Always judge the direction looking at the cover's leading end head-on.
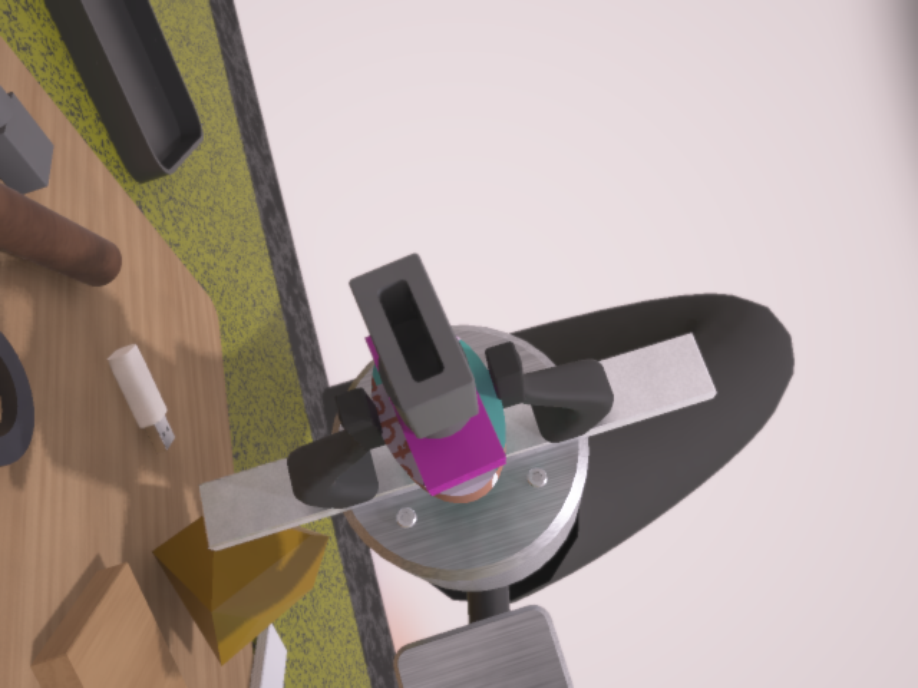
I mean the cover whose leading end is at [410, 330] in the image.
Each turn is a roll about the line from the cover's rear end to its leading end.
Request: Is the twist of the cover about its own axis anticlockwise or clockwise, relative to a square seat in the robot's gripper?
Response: anticlockwise
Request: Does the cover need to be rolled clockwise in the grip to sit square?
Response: yes
